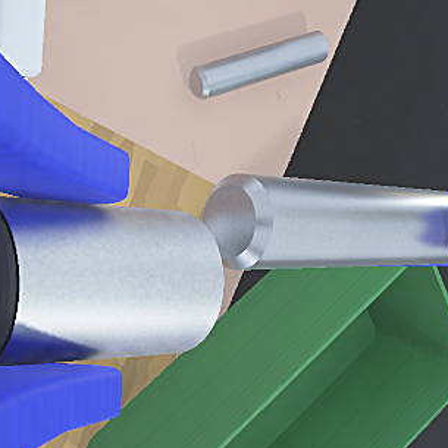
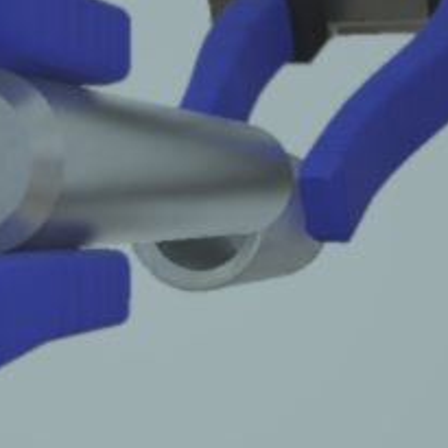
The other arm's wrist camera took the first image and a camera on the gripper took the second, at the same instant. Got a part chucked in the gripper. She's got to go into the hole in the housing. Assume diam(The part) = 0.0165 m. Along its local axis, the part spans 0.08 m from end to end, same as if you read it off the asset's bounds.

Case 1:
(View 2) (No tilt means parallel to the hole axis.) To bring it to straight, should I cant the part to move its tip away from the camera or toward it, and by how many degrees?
Tip toward the camera, 1.8°

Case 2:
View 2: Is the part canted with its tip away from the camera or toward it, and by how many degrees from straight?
Tip away from the camera, 1.8°

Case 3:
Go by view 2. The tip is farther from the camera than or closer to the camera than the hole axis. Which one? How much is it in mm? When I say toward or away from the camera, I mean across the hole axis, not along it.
closer, 10.4 mm

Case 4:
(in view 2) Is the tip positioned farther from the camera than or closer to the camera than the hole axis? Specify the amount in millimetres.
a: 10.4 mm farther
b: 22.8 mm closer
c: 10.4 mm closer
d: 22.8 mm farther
c

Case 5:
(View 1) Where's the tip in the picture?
[228, 221]

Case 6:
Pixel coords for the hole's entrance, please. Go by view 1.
[174, 282]

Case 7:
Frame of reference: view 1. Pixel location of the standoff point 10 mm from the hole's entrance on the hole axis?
[215, 282]

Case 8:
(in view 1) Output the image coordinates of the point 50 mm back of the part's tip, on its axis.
[392, 226]

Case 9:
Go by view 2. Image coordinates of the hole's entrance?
[194, 215]

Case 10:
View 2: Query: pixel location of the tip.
[242, 179]

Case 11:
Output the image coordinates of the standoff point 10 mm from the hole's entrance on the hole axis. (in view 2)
[170, 216]

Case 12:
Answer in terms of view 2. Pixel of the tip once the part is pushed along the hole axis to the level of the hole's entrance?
[257, 179]

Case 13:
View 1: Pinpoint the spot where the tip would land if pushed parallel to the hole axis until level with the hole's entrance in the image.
[198, 219]

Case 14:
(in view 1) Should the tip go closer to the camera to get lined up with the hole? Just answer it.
no

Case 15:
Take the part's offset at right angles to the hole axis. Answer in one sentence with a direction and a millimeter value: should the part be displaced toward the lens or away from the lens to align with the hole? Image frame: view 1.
It should be displaced 5.2 mm away from the lens.
